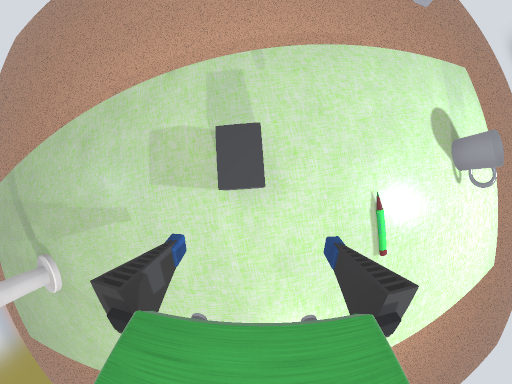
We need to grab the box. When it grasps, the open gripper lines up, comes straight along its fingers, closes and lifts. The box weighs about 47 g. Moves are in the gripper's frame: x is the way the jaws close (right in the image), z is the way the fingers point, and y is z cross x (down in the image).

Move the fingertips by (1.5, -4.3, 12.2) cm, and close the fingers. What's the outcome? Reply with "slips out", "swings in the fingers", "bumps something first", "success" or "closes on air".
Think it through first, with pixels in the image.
Open fingertips: (229, 160) and (308, 162)
Their height above the table: 2.0 cm
Way in: a finger hits the box at (221, 172).
Answer: bumps something first

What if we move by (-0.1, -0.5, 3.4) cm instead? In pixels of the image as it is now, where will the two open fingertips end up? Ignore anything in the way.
(196, 218) and (311, 220)

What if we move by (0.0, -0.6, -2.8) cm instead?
(169, 257) and (340, 260)

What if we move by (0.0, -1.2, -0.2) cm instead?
(182, 228) and (328, 231)

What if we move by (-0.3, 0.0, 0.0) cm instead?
(181, 242) and (320, 245)
